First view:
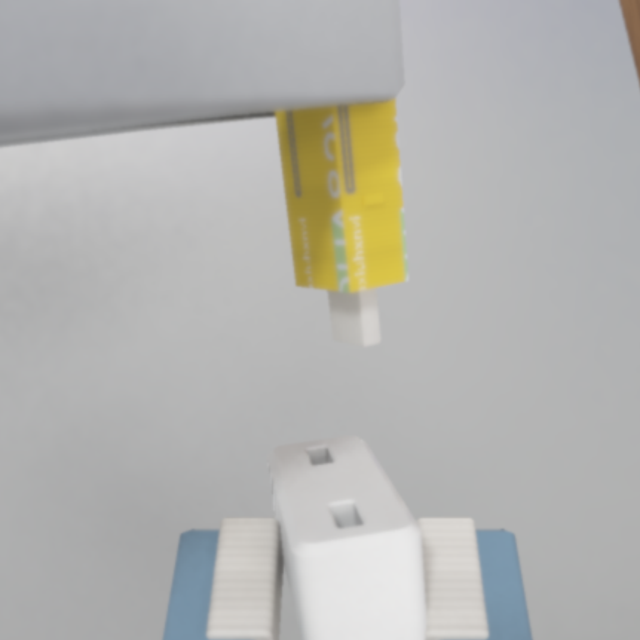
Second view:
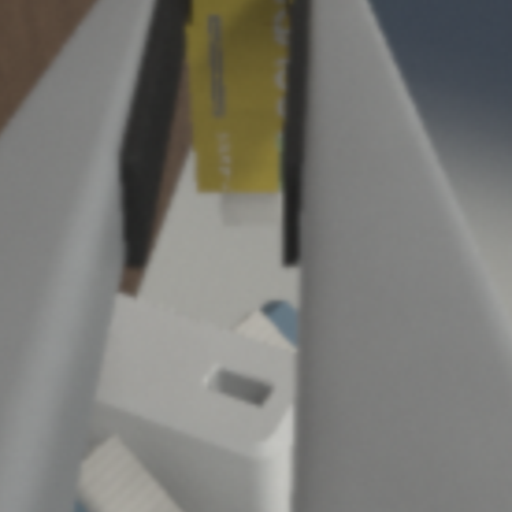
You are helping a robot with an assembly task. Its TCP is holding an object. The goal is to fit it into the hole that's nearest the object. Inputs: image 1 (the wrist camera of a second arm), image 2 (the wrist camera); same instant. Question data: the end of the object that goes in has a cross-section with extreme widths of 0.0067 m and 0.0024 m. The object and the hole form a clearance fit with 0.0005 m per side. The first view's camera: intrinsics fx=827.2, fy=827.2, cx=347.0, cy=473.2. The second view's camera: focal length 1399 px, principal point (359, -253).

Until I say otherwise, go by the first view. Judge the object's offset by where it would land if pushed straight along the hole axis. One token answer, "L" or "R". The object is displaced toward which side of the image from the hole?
R

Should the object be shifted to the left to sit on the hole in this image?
Yes

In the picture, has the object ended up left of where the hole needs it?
No
